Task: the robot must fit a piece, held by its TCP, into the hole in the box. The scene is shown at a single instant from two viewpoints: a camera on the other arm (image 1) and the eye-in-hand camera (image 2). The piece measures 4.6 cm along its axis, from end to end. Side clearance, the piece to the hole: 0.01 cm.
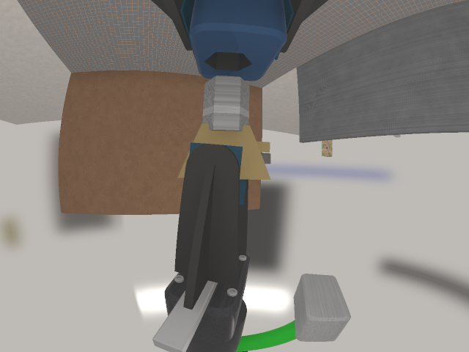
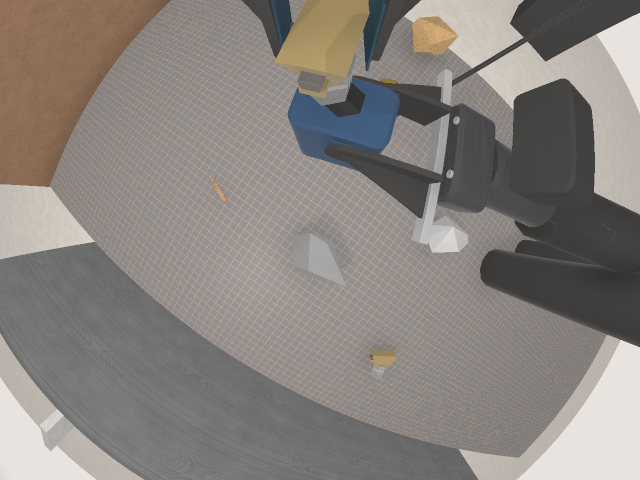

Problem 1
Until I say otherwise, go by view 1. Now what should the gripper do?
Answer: Move the piece 8.0 mm nearer to the camera. Then slide it straight in.
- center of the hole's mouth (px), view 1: (228, 62)
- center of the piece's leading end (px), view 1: (227, 82)
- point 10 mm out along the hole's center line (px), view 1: (227, 81)
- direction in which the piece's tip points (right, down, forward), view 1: [0.03, -0.99, -0.14]
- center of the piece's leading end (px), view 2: (328, 87)
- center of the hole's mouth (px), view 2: (344, 98)
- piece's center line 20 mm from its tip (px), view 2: (328, 64)
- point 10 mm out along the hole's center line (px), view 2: (345, 89)
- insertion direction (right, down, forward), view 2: [0.03, -0.08, 1.00]
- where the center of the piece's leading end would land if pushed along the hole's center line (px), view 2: (328, 94)
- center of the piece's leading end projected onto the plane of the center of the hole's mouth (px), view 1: (228, 69)

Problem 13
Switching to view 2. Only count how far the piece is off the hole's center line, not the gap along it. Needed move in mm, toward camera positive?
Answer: 1.5 mm

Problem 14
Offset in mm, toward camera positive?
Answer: -1.5 mm

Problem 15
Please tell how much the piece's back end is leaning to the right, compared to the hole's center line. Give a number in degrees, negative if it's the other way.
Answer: 0

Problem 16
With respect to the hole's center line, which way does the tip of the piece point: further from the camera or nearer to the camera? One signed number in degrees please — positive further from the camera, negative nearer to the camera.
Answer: 0
